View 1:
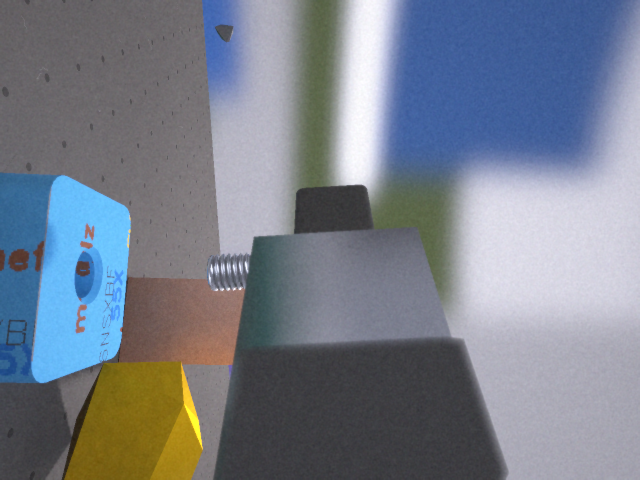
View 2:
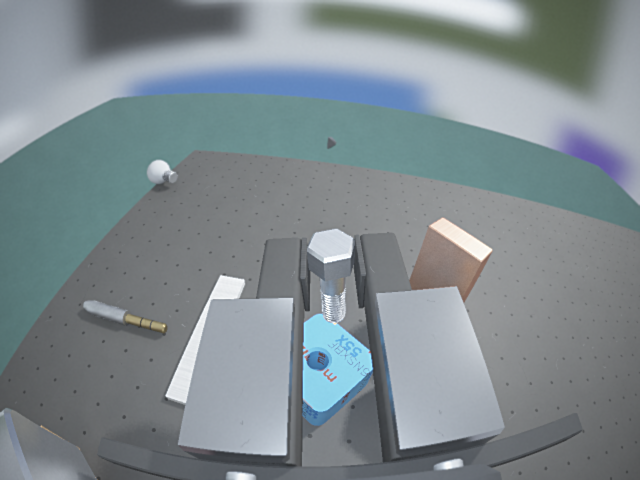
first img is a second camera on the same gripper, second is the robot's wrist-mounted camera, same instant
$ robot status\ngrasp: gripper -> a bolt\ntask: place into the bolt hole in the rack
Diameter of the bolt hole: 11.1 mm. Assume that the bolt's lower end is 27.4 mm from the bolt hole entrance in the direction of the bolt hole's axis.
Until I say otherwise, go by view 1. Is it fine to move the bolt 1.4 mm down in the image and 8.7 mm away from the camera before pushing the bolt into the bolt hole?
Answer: No. That move goes the wrong way. Swing the bolt's tail end 5° down in the image and 6° away from the camera, pivoting on its tip. Move the bolt 1.4 mm down in the image and 8.7 mm toward the camera. Then push it straight in.

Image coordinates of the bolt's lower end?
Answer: (212, 272)

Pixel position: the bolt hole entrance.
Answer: (89, 275)

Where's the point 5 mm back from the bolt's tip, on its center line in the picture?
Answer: (230, 271)

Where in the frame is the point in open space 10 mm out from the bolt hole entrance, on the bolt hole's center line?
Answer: (132, 276)

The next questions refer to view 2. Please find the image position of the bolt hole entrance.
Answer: (317, 359)

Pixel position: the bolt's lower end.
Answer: (333, 314)

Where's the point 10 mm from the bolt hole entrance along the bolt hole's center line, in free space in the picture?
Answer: (319, 348)

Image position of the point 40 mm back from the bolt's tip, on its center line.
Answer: (331, 244)

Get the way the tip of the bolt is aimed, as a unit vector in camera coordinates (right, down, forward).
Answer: [0.06, 0.77, 0.64]

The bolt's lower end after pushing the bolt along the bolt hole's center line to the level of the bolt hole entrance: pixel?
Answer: (327, 346)

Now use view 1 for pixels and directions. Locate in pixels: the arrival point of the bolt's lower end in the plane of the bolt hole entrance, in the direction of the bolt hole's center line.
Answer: (106, 269)

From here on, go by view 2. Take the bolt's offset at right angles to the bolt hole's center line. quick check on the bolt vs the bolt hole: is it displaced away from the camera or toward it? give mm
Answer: away from the camera, 7.9 mm

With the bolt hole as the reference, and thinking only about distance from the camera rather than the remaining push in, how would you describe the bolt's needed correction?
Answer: Closer to the camera
